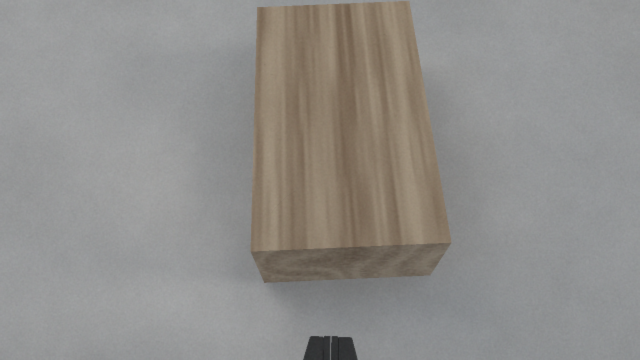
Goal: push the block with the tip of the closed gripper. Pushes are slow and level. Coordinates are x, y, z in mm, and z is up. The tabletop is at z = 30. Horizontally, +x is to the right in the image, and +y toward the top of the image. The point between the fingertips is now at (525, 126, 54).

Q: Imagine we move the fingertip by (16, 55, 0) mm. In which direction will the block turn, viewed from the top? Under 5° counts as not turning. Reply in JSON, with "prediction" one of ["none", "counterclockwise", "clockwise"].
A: {"prediction": "counterclockwise"}

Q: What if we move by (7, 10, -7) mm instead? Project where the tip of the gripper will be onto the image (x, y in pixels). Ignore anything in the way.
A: (350, 314)

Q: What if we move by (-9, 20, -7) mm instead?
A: (304, 287)

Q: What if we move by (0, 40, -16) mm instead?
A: (329, 241)

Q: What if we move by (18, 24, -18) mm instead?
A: (376, 282)
